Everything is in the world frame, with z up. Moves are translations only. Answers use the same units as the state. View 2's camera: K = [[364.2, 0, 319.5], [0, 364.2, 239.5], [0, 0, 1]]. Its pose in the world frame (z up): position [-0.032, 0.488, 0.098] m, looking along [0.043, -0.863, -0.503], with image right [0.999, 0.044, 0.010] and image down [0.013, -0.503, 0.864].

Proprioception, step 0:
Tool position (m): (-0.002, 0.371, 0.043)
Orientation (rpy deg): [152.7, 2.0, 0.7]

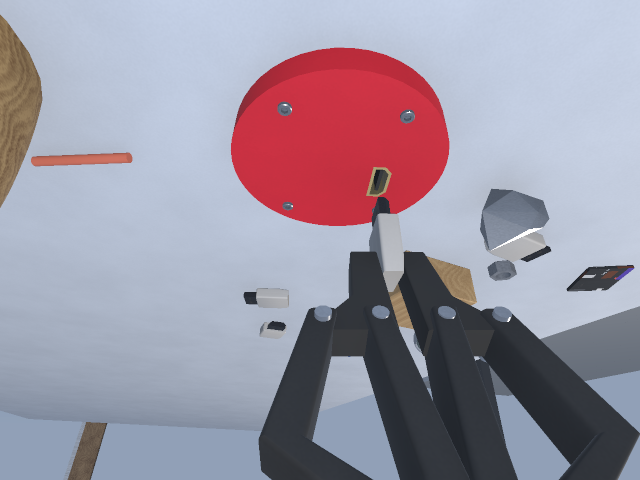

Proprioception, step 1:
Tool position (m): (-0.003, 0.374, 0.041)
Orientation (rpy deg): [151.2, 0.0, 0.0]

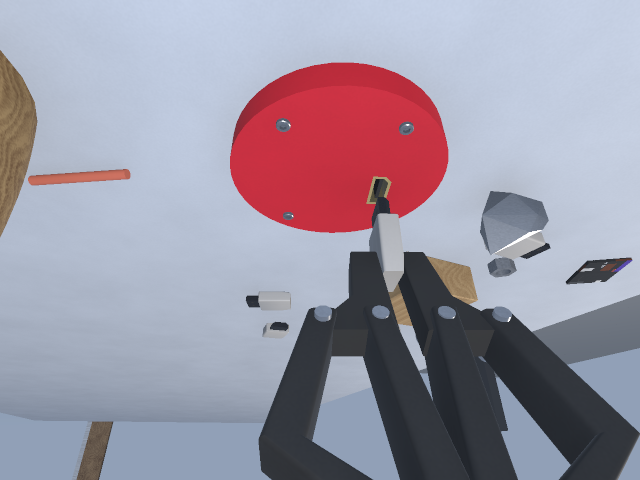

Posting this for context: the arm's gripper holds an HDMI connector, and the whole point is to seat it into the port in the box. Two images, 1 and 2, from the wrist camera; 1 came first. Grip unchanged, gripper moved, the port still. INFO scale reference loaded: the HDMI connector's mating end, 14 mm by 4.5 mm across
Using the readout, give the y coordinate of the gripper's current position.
0.374 m
